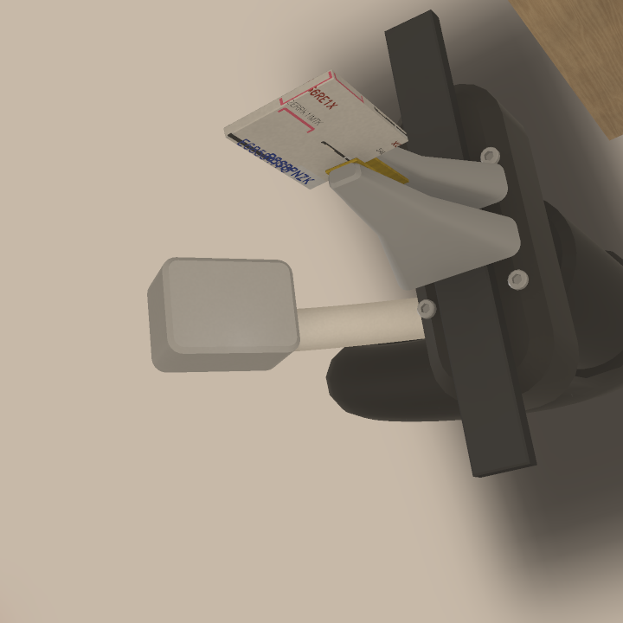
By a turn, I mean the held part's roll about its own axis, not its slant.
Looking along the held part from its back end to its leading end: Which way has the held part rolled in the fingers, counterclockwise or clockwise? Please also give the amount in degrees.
clockwise, 5.4°
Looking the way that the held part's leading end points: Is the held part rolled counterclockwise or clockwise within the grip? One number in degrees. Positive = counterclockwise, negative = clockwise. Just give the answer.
-5.4
